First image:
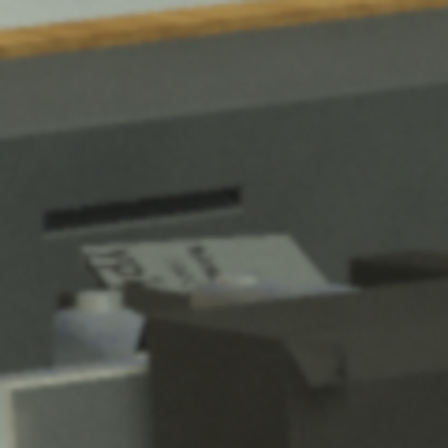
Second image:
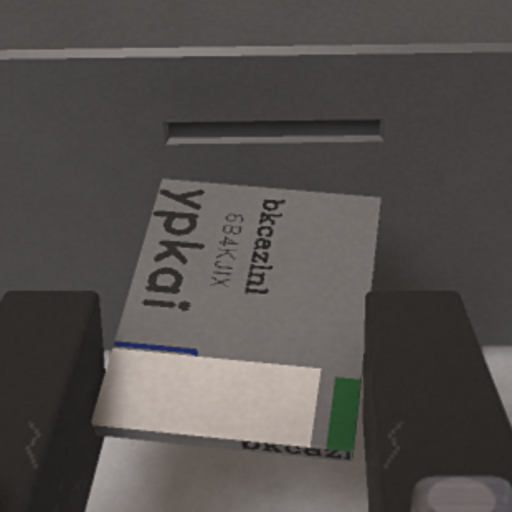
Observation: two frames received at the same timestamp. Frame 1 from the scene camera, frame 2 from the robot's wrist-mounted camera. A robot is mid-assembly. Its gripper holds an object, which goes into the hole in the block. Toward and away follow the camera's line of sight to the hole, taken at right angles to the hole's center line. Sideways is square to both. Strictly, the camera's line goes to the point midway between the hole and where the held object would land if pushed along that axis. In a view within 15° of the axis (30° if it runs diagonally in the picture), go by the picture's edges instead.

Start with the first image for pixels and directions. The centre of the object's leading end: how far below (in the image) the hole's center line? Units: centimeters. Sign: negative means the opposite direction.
0.02
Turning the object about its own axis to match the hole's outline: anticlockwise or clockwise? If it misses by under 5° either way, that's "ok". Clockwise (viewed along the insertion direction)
ok
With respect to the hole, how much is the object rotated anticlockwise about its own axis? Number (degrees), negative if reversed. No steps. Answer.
-1
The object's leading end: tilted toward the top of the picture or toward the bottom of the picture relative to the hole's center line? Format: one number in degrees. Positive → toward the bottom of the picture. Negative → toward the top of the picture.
-5
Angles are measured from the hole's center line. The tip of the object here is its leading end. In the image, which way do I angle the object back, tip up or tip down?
Tip down
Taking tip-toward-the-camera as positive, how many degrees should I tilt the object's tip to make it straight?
5 degrees
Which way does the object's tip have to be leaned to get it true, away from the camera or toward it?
Toward
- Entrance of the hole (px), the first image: [145, 211]
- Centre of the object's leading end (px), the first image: [183, 248]
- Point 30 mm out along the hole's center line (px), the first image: [268, 325]
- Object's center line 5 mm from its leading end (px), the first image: [198, 268]
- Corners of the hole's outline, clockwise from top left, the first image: [47, 214], [243, 188], [242, 208], [46, 234]
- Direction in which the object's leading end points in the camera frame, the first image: [-0.24, -0.30, 0.92]
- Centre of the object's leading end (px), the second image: [271, 193]
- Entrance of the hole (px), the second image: [274, 131]
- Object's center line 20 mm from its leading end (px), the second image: [242, 338]
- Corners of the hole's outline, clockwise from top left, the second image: [167, 125], [380, 122], [380, 138], [169, 141]
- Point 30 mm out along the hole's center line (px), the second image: [267, 340]
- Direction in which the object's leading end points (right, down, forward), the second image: [0.12, -0.71, 0.70]
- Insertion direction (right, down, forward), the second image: [0.00, -0.71, 0.70]
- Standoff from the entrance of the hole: 0.99 cm
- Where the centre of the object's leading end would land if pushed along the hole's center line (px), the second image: [273, 132]
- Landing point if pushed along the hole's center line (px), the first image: [144, 212]
